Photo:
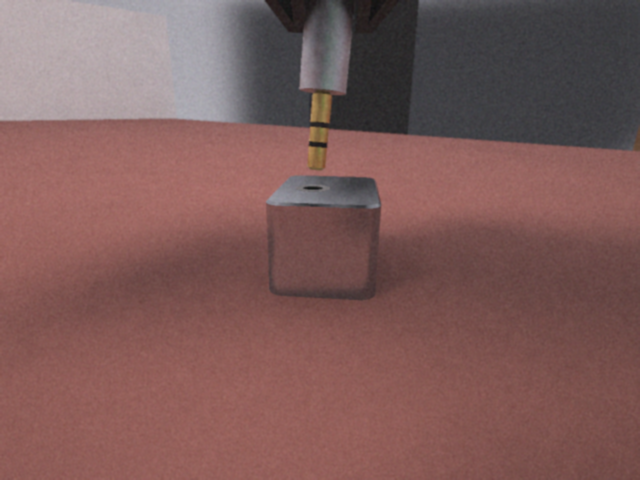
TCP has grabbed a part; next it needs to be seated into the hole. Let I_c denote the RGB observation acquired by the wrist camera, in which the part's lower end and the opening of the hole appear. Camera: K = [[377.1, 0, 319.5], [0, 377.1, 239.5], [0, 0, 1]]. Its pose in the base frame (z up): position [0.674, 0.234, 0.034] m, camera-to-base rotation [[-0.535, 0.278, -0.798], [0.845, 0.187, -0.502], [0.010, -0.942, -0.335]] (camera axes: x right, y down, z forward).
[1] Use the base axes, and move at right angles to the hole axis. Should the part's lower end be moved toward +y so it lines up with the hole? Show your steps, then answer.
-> Move to the right ≈ -0.6 mm, along [-0.55, 0.84, 0.00]
Move further from the camera ≈ 3.7 mm, along [-0.84, -0.55, 0.00]
y: -0.6 × 0.84 + 3.7 × -0.55 = -2.5 mm
So: no
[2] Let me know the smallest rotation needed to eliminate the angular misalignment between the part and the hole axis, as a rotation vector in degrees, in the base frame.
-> [2, 6, 0]
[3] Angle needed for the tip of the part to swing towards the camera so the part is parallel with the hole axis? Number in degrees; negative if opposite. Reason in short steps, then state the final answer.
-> If it were straight, the part would be seen about 81° from end-on
It's seen about 85° from end-on
Its tail end leans 85 - 81 = 4° further from the camera, so its tip points nearer to the camera
So: -4
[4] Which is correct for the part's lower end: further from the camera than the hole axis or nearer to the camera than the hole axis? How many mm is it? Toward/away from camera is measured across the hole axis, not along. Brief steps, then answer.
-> Tip at (316, 169), hole at (313, 188)
Gap along the axis ≈ 4.4 mm
Pushed straight in, it lands at (315, 192)
Its miss has a component of 3.9 px nearer to the camera
Scale that way ≈ 1.06 px/mm
Offset = 3.9 / 1.06 = 3.7 mm
So: 3.7 mm nearer
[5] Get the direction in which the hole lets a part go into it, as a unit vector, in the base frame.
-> [0.00, 0.00, -1.00]
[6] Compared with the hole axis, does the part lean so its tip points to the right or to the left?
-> left
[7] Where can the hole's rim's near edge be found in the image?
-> (312, 190)
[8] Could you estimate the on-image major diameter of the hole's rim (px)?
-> 20
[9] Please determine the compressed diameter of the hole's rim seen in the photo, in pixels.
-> 4
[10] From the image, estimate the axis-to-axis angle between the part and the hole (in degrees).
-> 6
